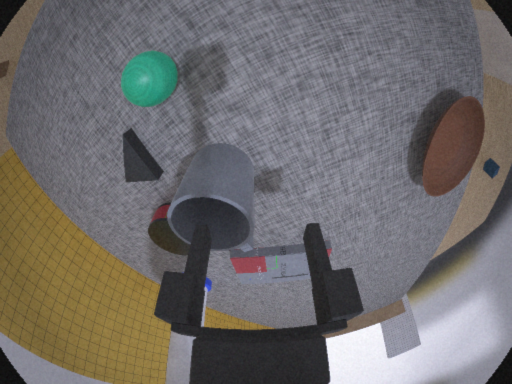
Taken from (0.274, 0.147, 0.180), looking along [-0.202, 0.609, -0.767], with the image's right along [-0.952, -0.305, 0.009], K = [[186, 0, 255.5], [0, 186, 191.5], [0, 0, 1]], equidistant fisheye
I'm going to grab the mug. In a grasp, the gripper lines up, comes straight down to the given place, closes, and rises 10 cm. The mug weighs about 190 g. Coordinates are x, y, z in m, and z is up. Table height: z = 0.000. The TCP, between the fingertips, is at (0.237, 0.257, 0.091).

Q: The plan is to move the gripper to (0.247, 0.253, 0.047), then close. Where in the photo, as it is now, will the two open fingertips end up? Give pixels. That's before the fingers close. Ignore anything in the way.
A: (208, 192) and (288, 190)

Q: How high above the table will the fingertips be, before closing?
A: 0.047 m

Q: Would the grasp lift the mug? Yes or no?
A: Yes

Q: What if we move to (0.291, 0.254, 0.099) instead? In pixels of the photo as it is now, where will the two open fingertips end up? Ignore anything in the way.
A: (143, 222) and (238, 224)

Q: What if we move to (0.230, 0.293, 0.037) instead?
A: (219, 215) and (285, 214)

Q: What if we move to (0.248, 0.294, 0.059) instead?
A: (200, 226) and (271, 226)

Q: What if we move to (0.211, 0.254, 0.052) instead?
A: (243, 204) and (320, 202)
